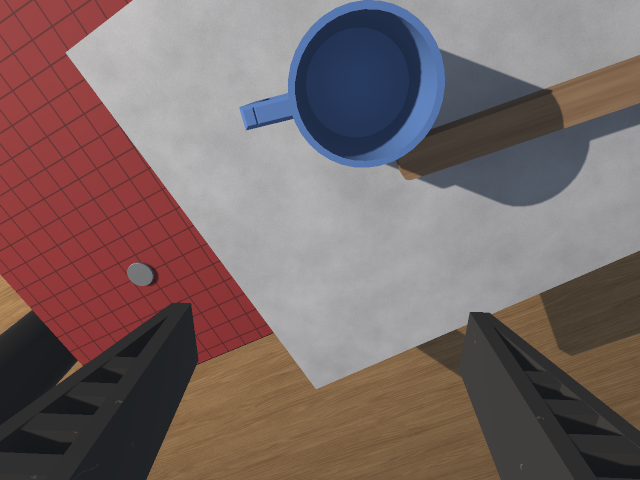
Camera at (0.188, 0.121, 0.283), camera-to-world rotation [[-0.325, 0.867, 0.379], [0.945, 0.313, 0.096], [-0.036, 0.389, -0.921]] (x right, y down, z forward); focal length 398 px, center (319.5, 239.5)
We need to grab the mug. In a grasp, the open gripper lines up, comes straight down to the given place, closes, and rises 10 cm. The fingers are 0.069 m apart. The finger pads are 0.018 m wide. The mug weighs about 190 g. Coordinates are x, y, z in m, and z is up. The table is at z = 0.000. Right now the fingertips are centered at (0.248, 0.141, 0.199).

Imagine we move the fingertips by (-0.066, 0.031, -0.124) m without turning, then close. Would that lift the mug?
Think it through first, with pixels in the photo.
Open fingertips: (366, 94) and (508, 96)
Their height above the table: 0.075 m
Way in: clear.
The fingers overlap it by 0.007 m from their tips.
Width at the pads: 0.005 m
Once gripped, the pads press on it about 5° from head-on.
Weight: about 190 g
Center of mass: (349, 89), 0.041 m horizontally from the middle of where it's gripped
The pads can hold that.
Answer: Yes.

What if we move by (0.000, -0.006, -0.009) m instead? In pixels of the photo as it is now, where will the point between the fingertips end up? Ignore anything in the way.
(308, 311)

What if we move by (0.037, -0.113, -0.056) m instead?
(29, 239)

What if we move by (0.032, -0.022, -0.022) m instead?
(235, 351)

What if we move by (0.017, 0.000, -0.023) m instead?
(311, 335)
